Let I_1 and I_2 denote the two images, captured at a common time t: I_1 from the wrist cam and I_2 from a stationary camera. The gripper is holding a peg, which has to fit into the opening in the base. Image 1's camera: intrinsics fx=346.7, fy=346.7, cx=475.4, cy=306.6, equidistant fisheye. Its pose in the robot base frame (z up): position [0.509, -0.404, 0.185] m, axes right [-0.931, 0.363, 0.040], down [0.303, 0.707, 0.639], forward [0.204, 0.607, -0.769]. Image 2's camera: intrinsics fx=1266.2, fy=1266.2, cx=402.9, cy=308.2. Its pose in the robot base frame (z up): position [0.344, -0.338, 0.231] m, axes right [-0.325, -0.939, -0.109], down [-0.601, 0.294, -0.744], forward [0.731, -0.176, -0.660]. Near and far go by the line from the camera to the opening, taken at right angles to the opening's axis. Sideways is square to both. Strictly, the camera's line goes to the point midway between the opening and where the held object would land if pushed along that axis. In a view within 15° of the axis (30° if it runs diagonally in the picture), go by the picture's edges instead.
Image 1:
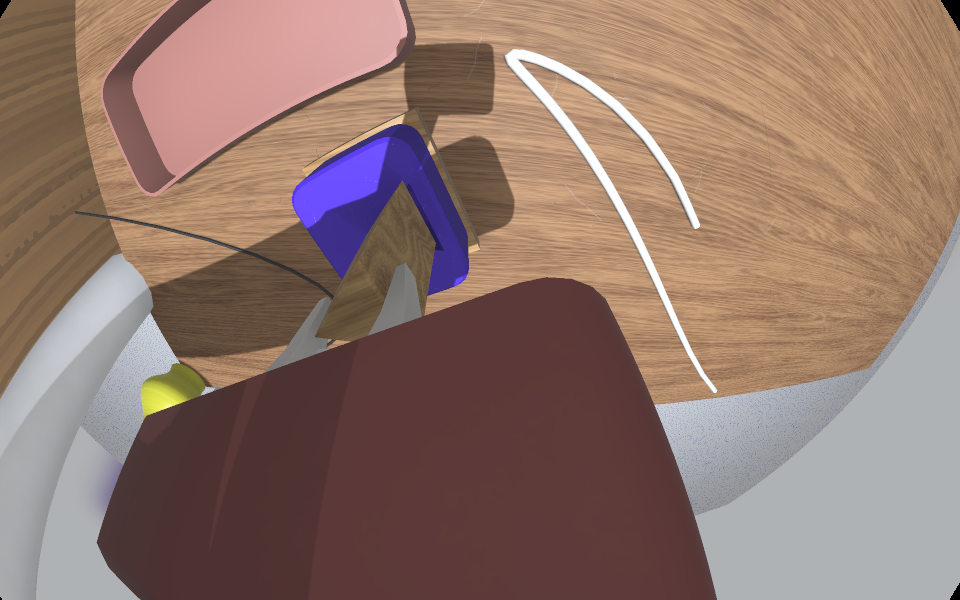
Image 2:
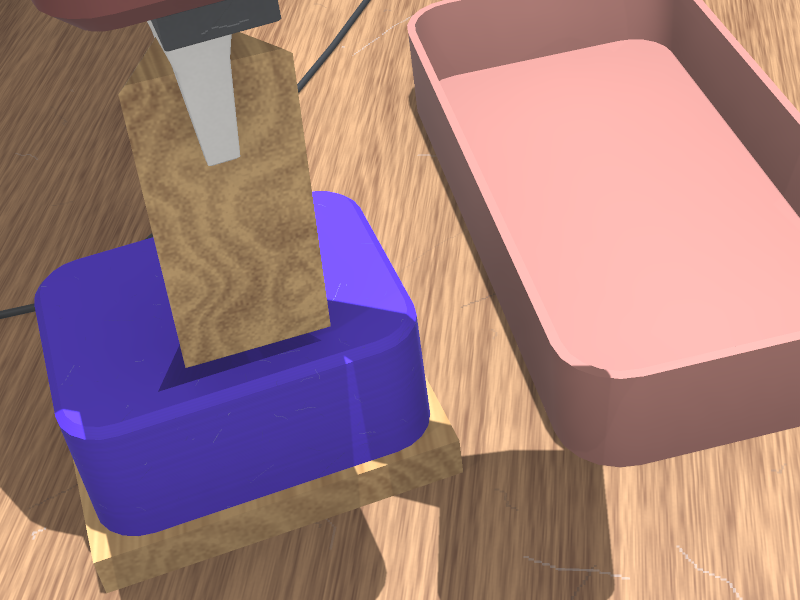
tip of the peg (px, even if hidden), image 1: (401, 220)
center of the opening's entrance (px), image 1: (406, 227)
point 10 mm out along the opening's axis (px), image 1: (403, 237)
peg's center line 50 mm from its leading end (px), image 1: (376, 282)
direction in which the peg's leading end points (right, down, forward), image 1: [-0.02, -0.61, 0.79]
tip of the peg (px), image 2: (248, 323)
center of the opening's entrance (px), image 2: (229, 335)
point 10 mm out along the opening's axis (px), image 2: (220, 301)
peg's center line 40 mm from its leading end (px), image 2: (219, 174)
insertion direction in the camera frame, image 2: [0.11, 0.74, 0.66]
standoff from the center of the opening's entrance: 1.7 mm
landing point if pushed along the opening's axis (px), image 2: (250, 329)
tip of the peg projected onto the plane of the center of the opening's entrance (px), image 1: (401, 218)
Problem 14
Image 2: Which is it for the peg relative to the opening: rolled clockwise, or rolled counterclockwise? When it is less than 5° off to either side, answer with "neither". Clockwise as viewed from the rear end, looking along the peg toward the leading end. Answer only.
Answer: neither
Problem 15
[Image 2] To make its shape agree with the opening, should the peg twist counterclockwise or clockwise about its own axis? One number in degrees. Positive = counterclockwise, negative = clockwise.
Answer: -1
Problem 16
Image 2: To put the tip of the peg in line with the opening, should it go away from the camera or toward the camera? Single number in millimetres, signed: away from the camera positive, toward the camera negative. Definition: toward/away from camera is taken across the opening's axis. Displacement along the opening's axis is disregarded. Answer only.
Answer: -0.3
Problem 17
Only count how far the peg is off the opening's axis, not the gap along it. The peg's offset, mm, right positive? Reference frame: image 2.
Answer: 4.7 mm
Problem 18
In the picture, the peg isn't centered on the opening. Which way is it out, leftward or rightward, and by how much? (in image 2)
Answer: Rightward, 4.7 mm
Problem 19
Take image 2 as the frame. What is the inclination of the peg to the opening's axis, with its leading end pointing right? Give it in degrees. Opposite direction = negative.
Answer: -3
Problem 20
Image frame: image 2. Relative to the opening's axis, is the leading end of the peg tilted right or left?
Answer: left
